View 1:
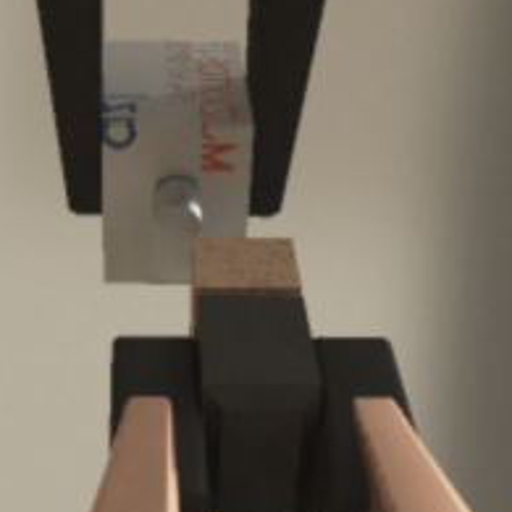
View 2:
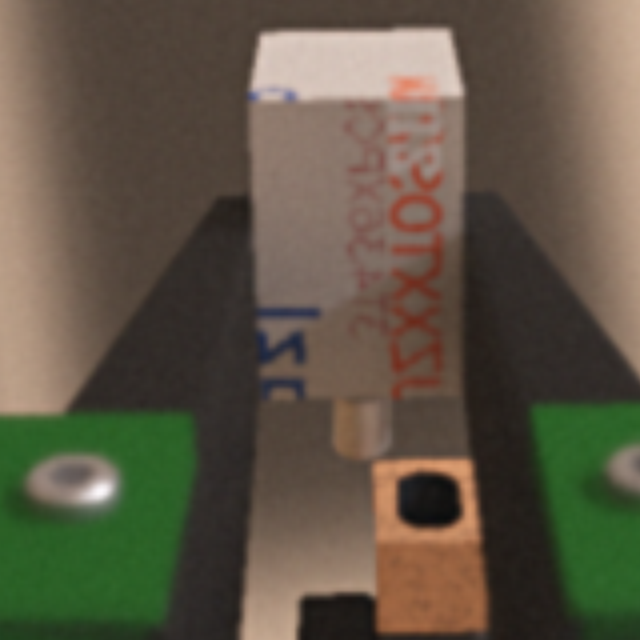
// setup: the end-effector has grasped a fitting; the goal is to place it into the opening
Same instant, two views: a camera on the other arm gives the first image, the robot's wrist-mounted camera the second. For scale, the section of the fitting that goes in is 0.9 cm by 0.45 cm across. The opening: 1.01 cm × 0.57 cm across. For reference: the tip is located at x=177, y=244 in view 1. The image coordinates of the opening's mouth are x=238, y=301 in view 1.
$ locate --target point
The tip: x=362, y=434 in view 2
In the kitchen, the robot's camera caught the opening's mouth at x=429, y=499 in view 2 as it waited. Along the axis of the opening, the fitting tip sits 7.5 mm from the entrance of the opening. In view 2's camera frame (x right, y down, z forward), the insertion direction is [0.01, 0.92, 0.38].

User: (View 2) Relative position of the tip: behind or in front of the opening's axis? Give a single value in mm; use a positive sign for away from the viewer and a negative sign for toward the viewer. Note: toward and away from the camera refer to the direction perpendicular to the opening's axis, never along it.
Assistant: -2.1

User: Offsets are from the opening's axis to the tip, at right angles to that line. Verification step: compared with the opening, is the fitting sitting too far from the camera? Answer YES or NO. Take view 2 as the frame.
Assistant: NO
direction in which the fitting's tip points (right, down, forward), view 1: [0.03, 0.57, -0.82]
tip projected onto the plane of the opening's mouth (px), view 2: x=363, y=512
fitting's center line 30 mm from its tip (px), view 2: x=356, y=81
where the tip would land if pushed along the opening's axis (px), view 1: x=180, y=283
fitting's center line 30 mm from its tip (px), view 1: x=170, y=121
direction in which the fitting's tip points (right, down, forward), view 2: [0.01, 0.92, 0.38]
